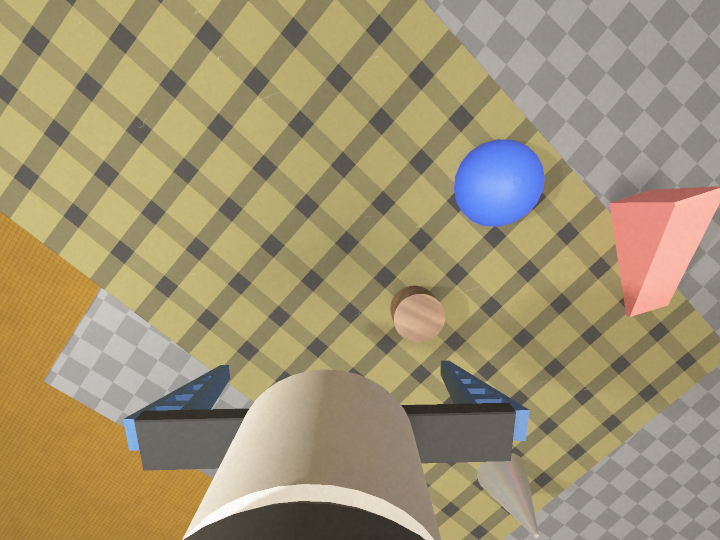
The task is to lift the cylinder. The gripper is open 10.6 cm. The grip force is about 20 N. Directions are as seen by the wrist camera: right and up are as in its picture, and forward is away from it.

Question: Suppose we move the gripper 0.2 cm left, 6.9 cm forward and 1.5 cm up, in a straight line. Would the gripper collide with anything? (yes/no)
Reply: yes

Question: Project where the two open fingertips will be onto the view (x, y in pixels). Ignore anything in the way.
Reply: [267, 319] and [413, 317]

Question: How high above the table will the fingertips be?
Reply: 0.3 cm

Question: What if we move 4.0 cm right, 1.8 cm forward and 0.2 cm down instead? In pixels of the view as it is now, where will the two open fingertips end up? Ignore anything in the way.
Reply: [314, 364] and [502, 361]

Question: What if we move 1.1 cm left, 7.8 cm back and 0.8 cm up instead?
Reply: [51, 444] and [479, 434]
